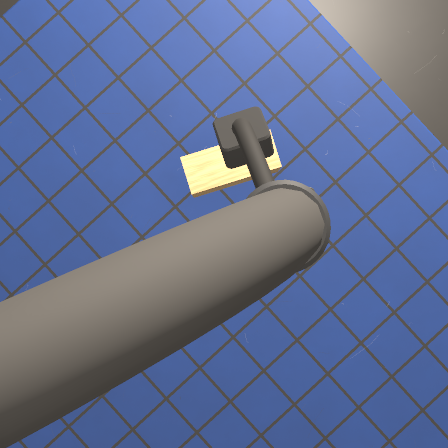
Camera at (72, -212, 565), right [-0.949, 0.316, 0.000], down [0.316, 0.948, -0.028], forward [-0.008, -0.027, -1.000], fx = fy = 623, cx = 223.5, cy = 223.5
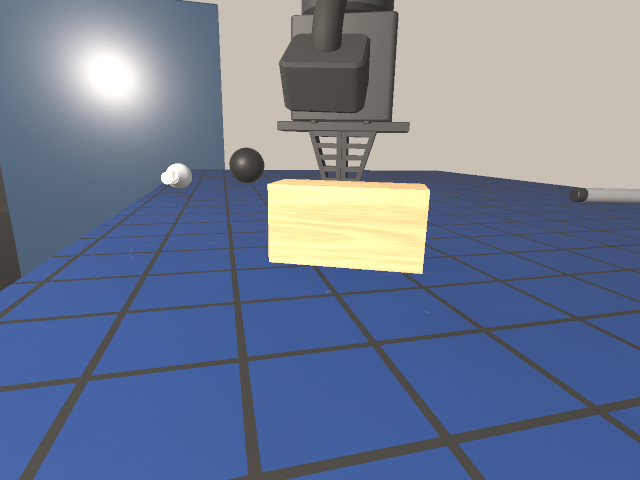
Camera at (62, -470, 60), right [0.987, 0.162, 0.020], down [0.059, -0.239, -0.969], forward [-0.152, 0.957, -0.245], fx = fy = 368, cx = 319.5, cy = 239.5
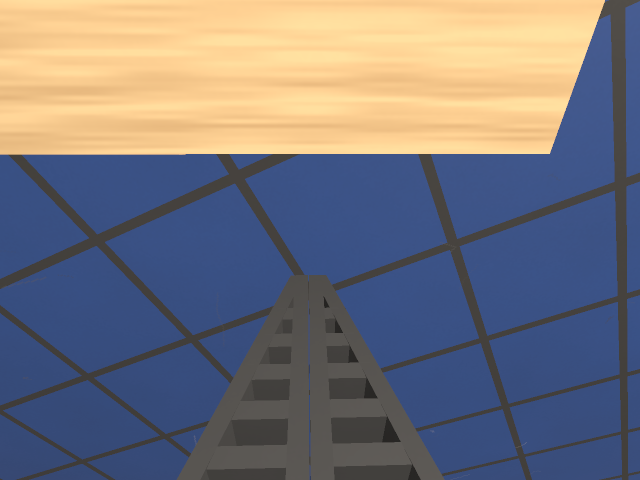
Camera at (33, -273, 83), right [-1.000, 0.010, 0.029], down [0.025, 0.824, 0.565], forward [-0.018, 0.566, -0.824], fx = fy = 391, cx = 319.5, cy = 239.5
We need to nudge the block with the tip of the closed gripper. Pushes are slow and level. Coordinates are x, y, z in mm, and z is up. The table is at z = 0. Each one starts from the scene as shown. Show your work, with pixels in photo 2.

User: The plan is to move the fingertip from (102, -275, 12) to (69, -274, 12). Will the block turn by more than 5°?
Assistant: Center of mass: (347, 222)
Path: (453, 244) to (390, 240)
The line of the push goes through the center of mass.
That leaves almost no lever to turn it.
Answer: No.

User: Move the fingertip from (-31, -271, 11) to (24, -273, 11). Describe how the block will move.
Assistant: Center of mass: (347, 222)
Path: (218, 231) to (309, 237)
The line of the push goes through the center of mass.
That leaves almost no lever to turn it.
Answer: It slides along with almost no turn.
